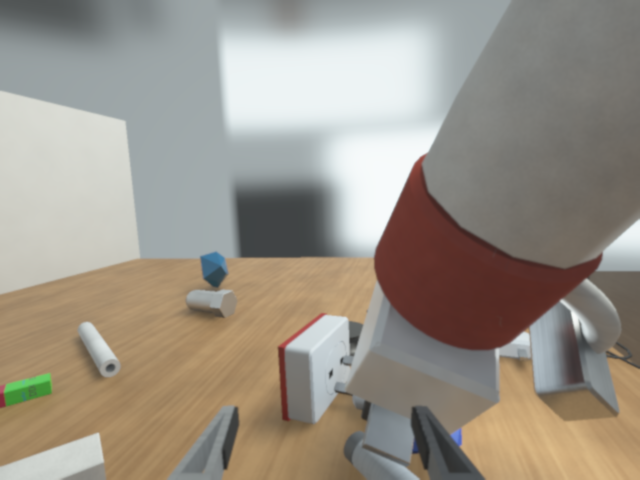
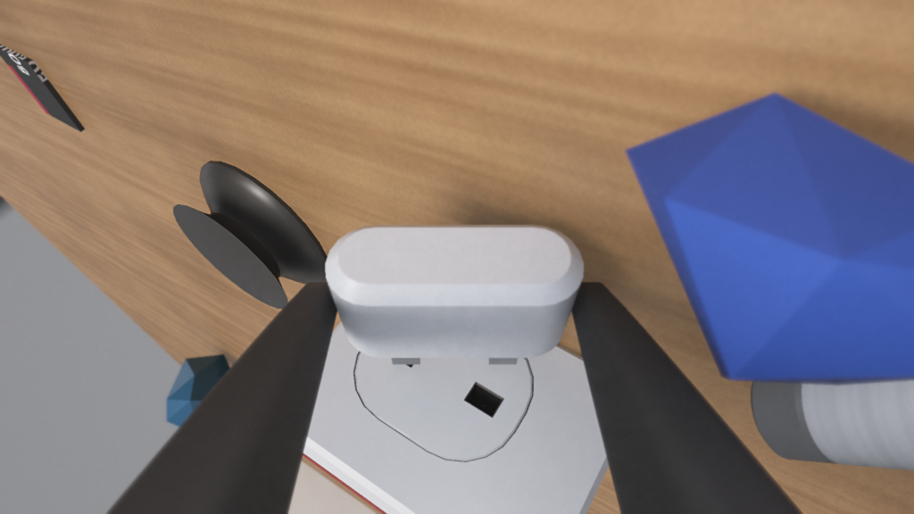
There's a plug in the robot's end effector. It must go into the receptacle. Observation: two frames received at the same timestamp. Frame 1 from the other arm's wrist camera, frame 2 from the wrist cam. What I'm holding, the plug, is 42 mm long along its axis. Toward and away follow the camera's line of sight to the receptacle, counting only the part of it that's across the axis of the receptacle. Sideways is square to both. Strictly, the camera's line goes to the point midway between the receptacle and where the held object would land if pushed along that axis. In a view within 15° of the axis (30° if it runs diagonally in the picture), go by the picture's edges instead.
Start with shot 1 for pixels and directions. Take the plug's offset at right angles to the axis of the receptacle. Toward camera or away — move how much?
2 mm toward the camera.

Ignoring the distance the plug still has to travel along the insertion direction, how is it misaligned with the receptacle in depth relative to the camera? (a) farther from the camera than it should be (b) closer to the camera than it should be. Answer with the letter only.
a

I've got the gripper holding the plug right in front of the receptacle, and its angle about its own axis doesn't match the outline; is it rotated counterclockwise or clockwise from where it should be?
It's rotated 33° counterclockwise from where it should be.

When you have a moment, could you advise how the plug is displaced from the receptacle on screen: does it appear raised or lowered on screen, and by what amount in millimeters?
Lowered, 4 mm

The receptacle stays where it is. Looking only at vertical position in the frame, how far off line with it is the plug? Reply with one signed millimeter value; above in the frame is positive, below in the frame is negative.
-4 mm
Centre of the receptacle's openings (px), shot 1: (336, 367)
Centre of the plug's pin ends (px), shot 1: (339, 373)
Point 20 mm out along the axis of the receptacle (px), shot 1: (362, 371)
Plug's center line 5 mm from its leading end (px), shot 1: (346, 374)
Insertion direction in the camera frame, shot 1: [-0.91, -0.01, 0.41]
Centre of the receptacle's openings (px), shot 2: (443, 374)
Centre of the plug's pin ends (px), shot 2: (454, 357)
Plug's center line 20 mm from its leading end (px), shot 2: (454, 316)
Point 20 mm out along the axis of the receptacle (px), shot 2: (441, 335)
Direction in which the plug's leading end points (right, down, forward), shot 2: [0.00, 0.57, 0.83]
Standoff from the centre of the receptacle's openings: 2 mm
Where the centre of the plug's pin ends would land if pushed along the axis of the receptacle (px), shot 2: (454, 361)
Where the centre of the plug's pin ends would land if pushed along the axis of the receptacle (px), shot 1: (336, 372)

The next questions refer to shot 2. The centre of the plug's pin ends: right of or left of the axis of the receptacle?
Right

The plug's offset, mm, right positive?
3 mm
